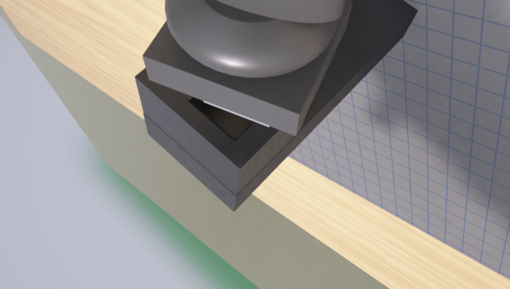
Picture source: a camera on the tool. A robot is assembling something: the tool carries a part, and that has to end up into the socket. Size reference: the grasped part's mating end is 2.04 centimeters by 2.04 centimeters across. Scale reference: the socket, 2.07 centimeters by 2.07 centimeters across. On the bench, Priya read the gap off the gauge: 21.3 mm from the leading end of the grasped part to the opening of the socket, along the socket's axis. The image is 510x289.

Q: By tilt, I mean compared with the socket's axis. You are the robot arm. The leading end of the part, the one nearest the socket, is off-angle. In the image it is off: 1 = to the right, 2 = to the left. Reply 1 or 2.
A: 1

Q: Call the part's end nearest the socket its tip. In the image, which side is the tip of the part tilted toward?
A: Right

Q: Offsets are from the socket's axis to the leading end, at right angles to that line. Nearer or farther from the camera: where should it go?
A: farther

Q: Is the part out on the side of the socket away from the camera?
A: No

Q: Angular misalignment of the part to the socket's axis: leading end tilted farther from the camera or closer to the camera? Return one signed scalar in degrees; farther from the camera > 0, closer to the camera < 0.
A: -4

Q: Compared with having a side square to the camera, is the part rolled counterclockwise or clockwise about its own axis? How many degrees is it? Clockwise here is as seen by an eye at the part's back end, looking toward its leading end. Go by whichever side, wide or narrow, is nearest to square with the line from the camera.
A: 24° clockwise

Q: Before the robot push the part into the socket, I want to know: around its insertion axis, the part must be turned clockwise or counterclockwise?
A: Clockwise

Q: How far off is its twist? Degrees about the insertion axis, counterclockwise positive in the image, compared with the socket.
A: +18

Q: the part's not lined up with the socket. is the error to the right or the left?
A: to the right

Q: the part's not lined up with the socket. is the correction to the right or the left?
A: to the left
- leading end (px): [250, 88]
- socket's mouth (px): [233, 98]
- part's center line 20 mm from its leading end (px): [250, 44]
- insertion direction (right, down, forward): [-0.07, 0.41, 0.91]
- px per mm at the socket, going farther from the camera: 2.6
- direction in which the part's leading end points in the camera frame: [0.00, 0.48, 0.88]
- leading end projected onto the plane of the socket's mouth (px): [246, 121]
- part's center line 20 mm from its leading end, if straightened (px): [256, 49]
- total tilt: 6°
